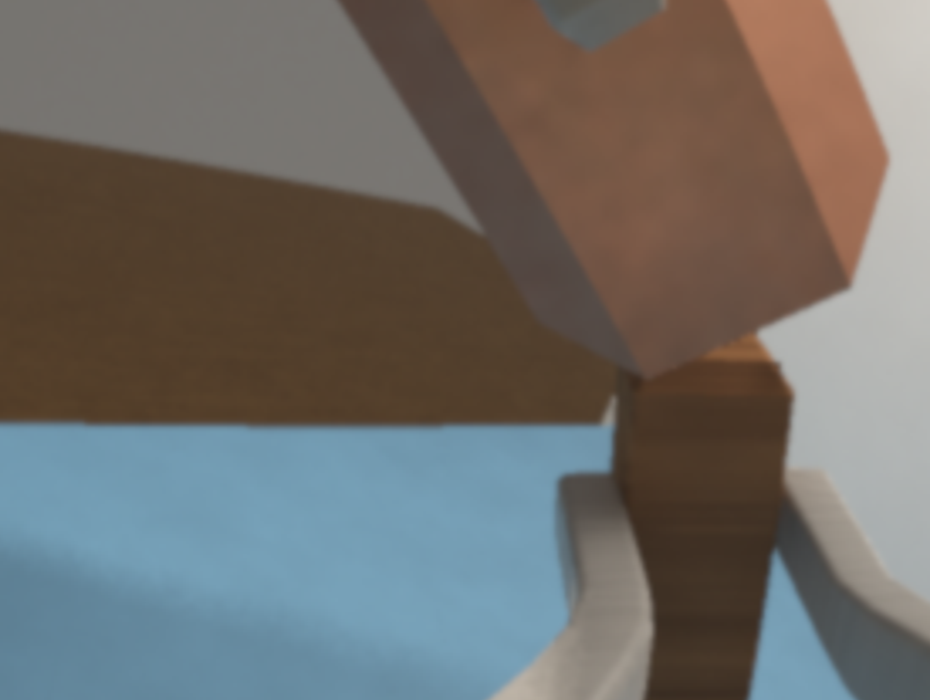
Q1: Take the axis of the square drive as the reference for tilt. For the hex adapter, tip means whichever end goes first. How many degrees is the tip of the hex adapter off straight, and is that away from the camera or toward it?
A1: 21°, away from the camera
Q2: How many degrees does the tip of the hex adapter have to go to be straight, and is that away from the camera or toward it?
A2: 21°, toward the camera
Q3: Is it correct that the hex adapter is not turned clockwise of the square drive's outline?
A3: No
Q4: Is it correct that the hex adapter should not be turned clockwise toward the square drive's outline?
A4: Yes
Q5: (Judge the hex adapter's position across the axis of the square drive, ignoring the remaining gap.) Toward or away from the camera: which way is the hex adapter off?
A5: Toward the camera
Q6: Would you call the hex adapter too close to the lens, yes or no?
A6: Yes
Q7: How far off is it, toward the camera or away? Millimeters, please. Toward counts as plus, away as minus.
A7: +5.1 mm
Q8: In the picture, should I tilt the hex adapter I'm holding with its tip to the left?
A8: Yes
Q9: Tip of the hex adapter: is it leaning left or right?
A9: Right.
